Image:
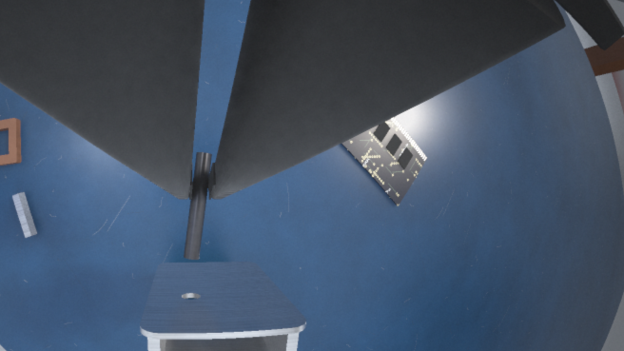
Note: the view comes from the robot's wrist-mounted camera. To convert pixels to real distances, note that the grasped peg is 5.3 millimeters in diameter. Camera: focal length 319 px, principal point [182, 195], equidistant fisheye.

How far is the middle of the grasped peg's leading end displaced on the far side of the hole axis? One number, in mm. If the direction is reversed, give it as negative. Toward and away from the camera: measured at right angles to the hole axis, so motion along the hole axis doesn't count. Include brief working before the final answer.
Leading end at [191, 257], hole at [191, 296]
Gap along the axis ≈ 9.6 mm
Pushed straight in, it lands at [191, 284]
Its miss has a component of 11.5 px away from the camera
Scale that way ≈ 0.99 px/mm
Offset = 11.5 / 0.99 = 11.6 mm
Answer: 11.6
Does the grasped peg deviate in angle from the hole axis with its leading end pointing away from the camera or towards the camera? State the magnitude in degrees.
towards, 2°
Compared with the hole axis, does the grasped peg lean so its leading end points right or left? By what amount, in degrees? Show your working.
Leading end at [191, 257]
30 mm back along its center line: [202, 169]
If it were straight, that would be at [191, 168]
The difference has a component of 11.4 px right
At about 3.01 px/mm, that's 11.4 / 3.01 = 3.8 mm
Its back end leans asin(3.8 / 30) = 7° that way, so its leading end points left
Answer: left, 7°
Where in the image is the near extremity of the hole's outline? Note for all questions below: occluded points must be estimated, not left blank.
[191, 299]
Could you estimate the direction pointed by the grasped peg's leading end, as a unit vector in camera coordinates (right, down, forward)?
[-0.12, 0.99, 0.01]
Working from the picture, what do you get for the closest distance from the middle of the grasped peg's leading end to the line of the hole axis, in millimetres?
11.7 mm
